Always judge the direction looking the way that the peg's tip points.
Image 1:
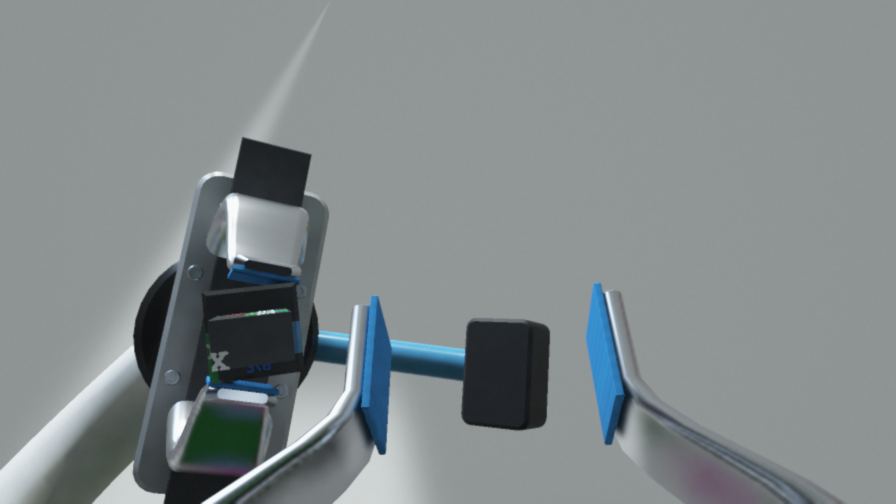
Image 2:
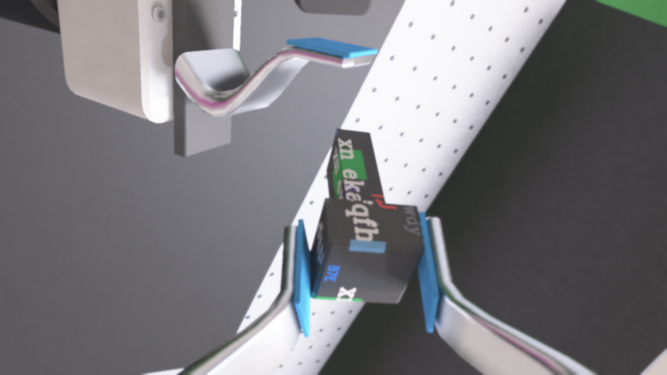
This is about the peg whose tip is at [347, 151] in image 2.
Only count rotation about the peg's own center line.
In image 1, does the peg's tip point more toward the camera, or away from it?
Toward
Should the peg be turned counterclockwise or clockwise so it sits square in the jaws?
Counterclockwise
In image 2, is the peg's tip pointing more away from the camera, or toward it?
Away
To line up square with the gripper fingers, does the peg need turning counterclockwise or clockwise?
Counterclockwise
